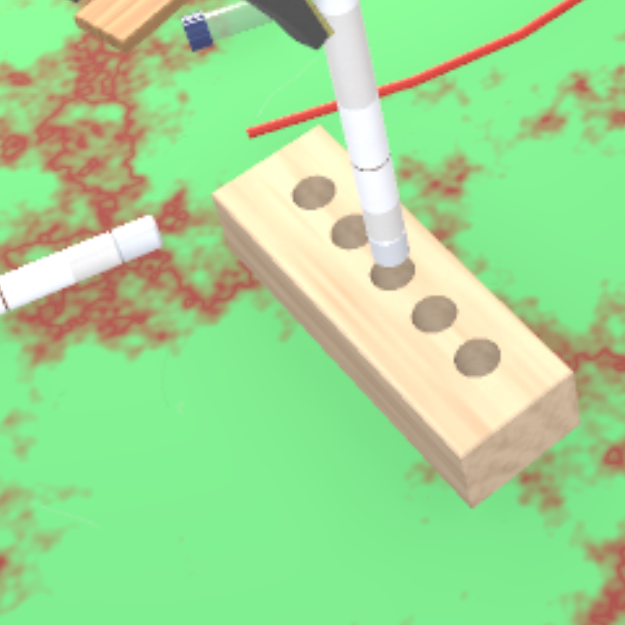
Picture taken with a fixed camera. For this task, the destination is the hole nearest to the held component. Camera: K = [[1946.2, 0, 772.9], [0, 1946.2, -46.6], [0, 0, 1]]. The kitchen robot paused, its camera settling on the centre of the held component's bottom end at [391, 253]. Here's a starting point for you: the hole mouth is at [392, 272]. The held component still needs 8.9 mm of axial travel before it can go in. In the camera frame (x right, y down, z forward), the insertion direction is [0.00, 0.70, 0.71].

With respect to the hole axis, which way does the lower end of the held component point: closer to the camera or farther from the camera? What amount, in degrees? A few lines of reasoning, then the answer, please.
Lower end at [391, 253]
50 mm back along its center line: [367, 145]
If it were straight, that would be at [363, 138]
The difference has a component of 8.3 px closer to the camera
At about 2.95 px/mm, that's 8.3 / 2.95 = 2.8 mm
Its upper end leans asin(2.8 / 50) = 3° that way, so its lower end points farther from the camera
=> 3° farther
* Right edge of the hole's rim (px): [414, 266]
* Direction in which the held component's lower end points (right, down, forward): [-0.03, 0.67, 0.74]
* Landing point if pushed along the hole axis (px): [395, 272]
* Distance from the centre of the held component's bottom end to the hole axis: 0.8 mm
